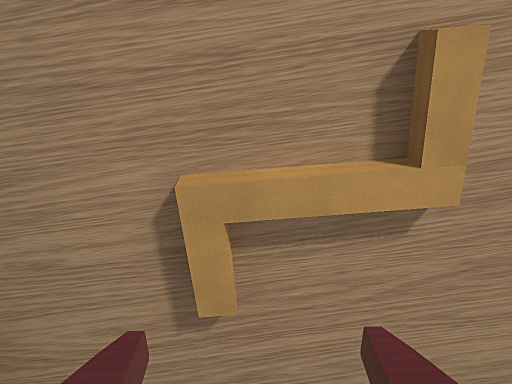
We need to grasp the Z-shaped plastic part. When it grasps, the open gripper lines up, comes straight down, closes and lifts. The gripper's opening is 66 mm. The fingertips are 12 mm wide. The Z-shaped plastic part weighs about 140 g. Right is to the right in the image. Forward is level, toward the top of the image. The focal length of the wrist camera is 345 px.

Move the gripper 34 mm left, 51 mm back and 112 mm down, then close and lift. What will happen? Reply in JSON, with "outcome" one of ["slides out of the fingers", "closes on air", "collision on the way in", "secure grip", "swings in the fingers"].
{"outcome": "secure grip"}

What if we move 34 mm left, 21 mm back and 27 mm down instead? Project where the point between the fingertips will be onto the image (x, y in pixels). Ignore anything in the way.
[169, 326]

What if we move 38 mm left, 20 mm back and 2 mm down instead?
[141, 381]
